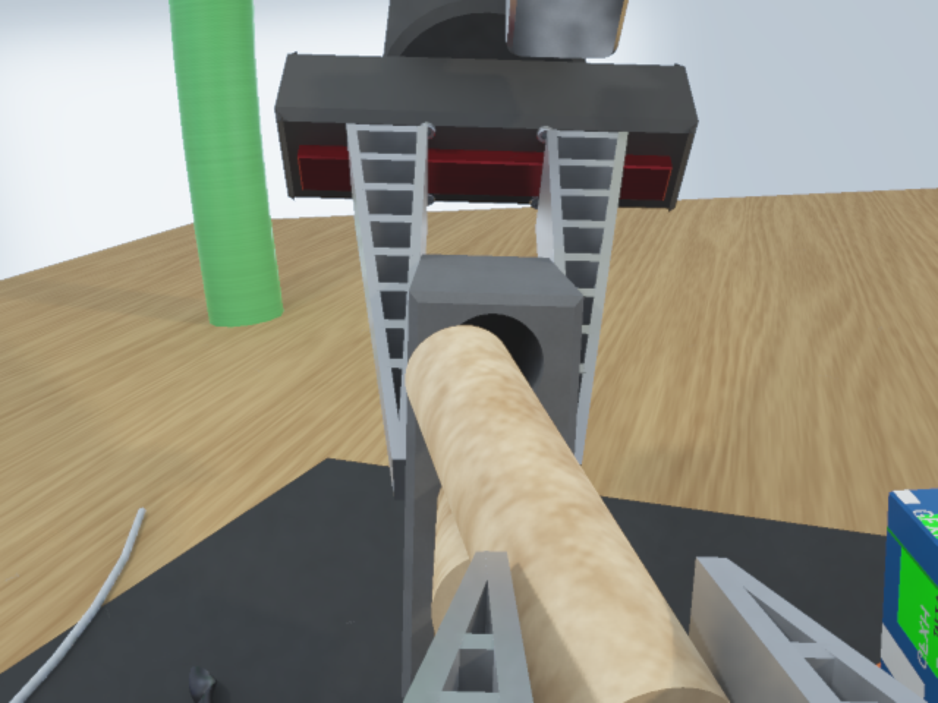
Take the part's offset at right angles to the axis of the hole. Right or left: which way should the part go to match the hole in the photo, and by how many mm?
Right, 6 mm

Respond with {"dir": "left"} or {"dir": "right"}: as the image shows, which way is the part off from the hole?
{"dir": "left"}

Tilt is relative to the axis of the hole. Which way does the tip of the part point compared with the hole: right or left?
Left

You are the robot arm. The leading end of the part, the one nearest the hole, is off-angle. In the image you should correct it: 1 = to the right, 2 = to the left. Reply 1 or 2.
1

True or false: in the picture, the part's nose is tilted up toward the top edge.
True

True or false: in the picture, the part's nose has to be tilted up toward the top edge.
False

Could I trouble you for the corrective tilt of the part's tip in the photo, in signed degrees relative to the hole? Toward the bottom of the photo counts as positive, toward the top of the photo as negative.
+14°
